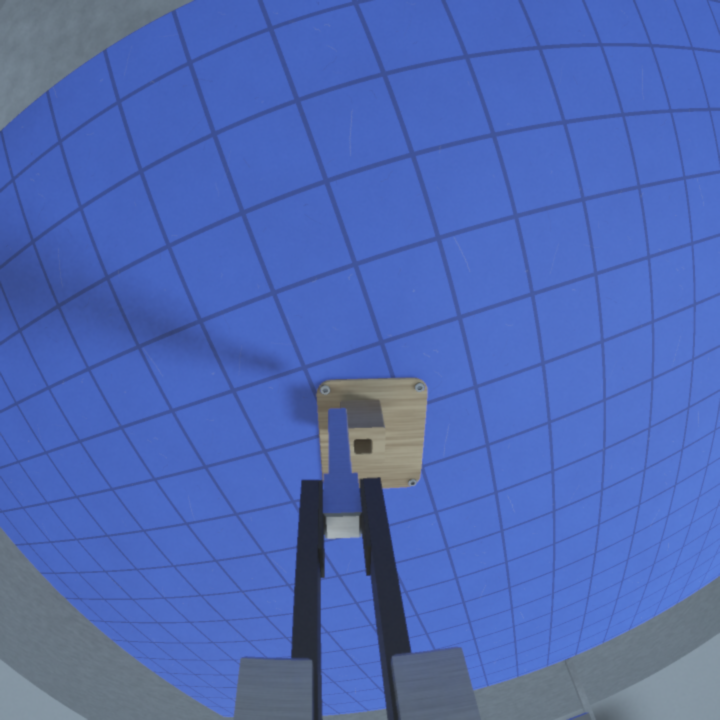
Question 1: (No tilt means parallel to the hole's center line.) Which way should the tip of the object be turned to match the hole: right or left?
Right
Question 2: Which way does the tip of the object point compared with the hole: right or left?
Left
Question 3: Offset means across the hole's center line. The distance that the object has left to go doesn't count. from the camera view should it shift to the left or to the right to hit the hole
to the right
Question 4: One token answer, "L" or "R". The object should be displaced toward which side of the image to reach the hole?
R
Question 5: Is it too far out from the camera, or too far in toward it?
Too far in toward the camera, 22.5 mm.
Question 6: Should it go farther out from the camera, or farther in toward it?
Farther out from the camera, 22.5 mm.
